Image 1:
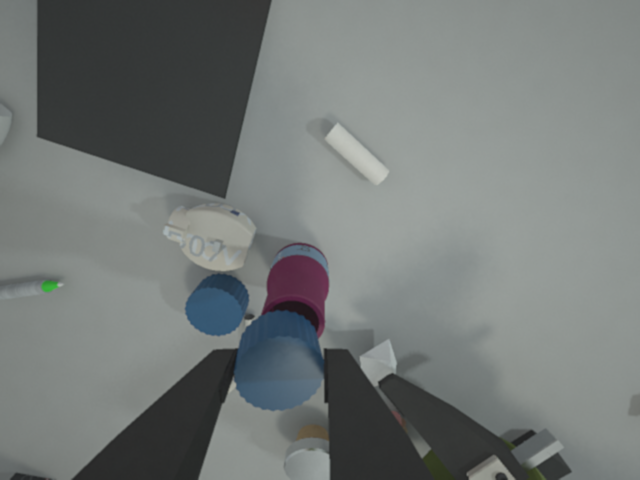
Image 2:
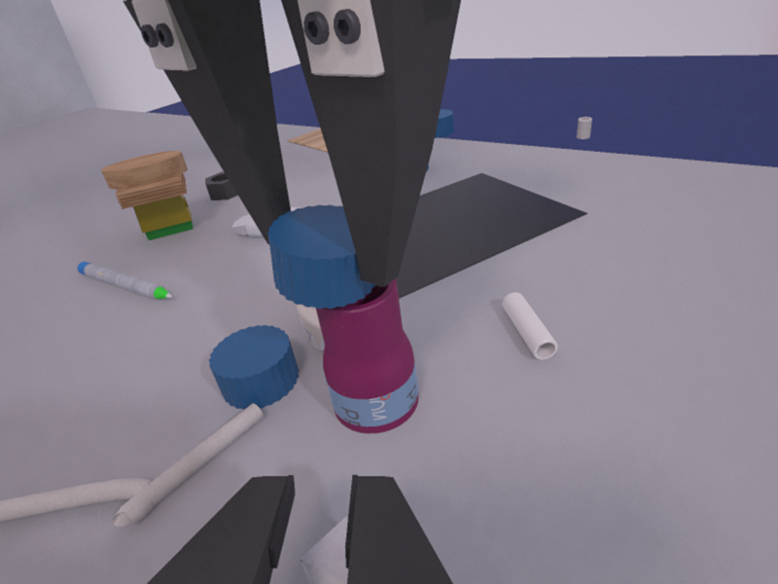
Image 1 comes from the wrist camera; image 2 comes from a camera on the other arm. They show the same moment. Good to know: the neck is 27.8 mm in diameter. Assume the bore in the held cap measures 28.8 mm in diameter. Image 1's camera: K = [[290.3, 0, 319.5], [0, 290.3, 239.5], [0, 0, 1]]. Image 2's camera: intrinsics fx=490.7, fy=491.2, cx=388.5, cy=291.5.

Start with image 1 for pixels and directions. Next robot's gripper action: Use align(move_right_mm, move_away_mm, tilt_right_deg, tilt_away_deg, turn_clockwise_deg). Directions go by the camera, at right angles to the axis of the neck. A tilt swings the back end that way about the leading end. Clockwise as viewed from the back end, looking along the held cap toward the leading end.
align(3.9, -7.3, -8, 5, 0)
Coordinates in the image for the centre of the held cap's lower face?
[279, 345]
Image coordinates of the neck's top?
[292, 323]
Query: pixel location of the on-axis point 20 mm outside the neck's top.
[287, 358]
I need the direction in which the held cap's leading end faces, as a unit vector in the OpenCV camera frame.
[-0.15, -0.28, 0.95]
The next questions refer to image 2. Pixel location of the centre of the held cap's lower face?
[325, 276]
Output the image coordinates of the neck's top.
[354, 286]
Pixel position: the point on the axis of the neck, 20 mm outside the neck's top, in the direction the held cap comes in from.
[343, 231]
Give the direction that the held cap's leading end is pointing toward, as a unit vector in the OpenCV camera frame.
[-0.04, 0.80, 0.60]
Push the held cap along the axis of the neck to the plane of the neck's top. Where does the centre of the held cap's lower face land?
[329, 291]
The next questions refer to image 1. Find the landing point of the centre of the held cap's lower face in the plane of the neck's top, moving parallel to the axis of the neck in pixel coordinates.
[281, 336]
